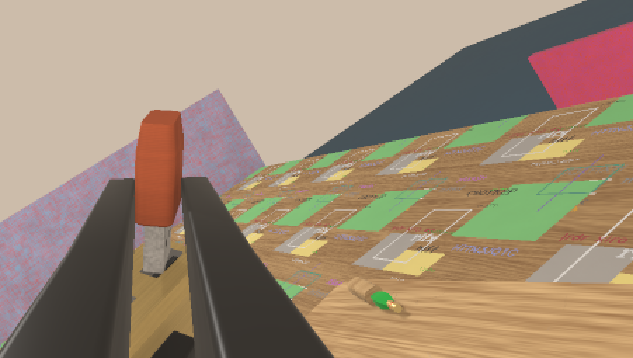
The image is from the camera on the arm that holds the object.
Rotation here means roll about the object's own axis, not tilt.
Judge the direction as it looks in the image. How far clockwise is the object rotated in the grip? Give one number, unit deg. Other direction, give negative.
9.3
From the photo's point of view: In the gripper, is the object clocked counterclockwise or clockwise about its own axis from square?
clockwise
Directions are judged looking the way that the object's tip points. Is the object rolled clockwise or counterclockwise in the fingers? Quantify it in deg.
9.3° clockwise
